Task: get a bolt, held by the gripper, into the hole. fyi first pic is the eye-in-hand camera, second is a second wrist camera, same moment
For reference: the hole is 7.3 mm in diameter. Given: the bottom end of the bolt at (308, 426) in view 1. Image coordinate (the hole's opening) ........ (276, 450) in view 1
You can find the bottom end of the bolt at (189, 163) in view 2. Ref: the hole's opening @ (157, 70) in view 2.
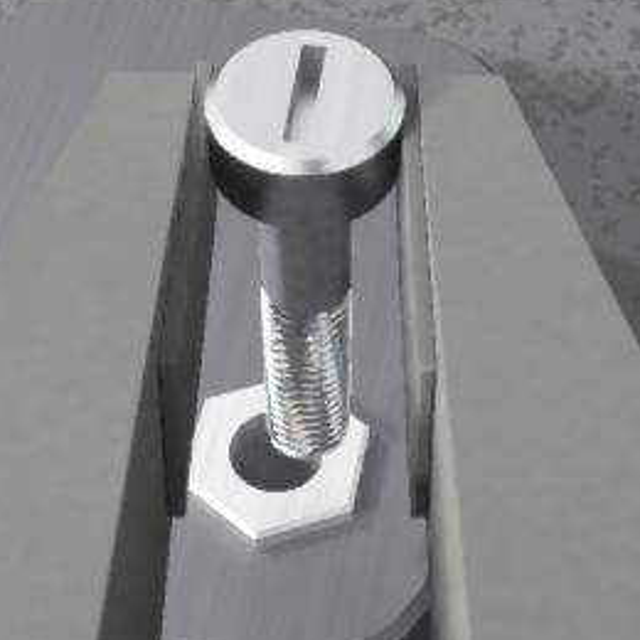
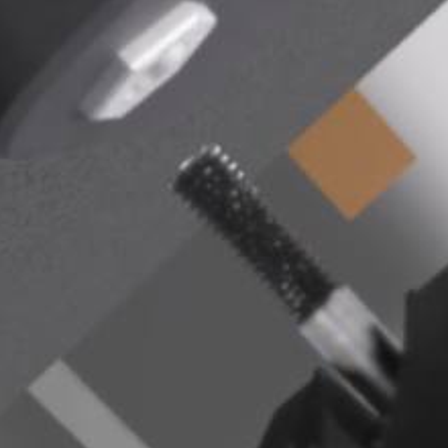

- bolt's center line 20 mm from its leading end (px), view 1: (306, 249)
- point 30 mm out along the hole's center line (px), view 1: (267, 191)
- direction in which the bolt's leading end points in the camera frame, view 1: [-0.02, 0.66, 0.75]
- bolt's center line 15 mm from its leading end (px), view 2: (306, 290)
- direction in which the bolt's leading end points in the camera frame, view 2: [-0.66, -0.73, -0.18]
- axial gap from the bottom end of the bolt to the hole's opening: 0.79 cm
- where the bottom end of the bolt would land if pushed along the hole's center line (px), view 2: (125, 94)
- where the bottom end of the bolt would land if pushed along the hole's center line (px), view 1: (308, 484)
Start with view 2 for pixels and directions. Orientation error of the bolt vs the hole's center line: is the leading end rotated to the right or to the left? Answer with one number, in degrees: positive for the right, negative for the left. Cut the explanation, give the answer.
0
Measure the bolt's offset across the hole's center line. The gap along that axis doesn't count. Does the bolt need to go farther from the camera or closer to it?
Farther from the camera, by 1.8 mm.
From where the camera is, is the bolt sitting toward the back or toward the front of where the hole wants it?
front
